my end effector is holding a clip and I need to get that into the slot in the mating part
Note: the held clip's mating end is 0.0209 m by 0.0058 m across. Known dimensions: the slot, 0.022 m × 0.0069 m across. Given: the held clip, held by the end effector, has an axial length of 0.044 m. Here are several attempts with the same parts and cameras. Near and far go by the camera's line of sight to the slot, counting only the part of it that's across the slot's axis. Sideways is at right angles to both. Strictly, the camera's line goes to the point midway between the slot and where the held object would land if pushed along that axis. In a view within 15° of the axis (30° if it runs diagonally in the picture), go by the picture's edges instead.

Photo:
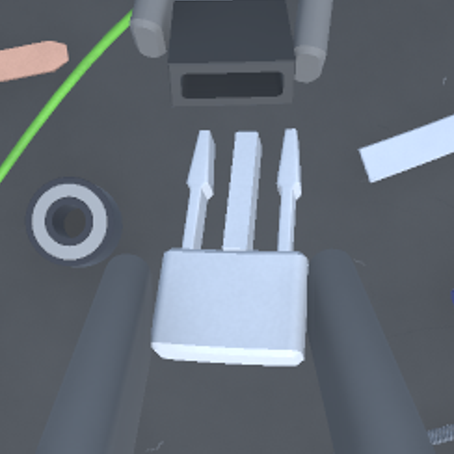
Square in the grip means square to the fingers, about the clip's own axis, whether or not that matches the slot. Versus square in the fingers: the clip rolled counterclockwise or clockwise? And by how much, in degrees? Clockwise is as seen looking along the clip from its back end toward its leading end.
Counterclockwise, 10°
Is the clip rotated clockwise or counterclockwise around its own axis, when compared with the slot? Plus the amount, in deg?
Counterclockwise, 9°
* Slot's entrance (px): (232,85)

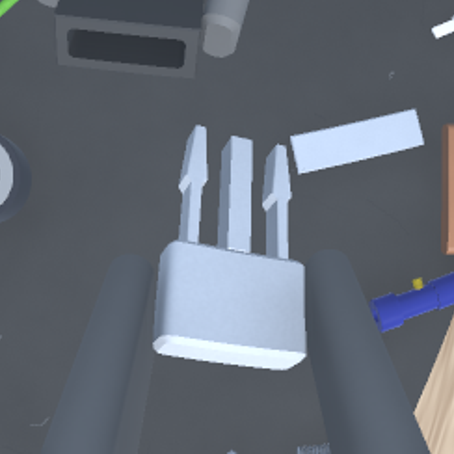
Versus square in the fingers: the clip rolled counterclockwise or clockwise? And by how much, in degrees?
Clockwise, 21°
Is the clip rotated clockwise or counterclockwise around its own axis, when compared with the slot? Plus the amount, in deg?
Clockwise, 14°
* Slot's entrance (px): (125,49)

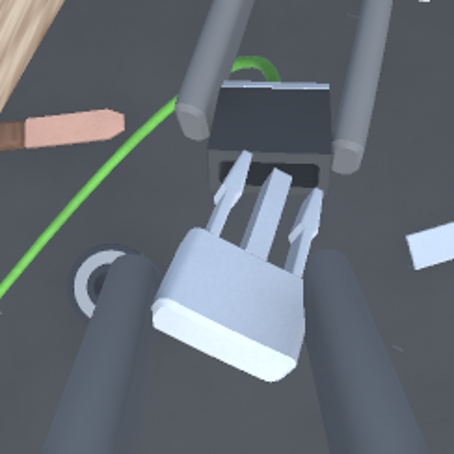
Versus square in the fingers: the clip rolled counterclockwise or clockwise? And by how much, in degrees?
Clockwise, 26°
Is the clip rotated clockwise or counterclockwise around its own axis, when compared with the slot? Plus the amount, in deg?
Clockwise, 26°
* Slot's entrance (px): (268,174)

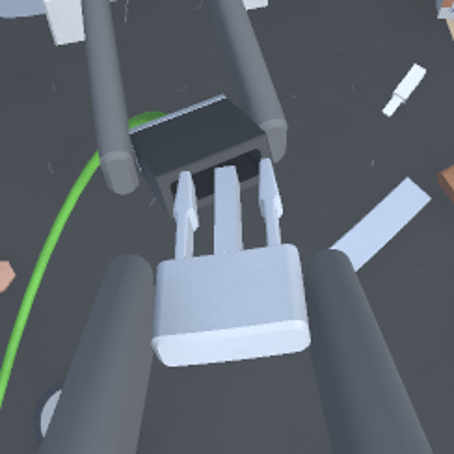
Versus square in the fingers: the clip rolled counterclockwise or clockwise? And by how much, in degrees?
Counterclockwise, 10°
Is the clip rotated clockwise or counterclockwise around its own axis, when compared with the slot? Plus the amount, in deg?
Clockwise, 1°
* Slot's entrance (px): (218,178)

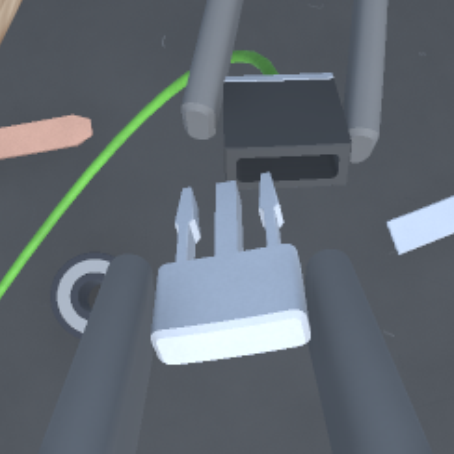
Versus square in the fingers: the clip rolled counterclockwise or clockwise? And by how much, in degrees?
Counterclockwise, 12°
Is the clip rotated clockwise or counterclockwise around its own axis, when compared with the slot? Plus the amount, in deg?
Counterclockwise, 12°
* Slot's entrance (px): (287,168)
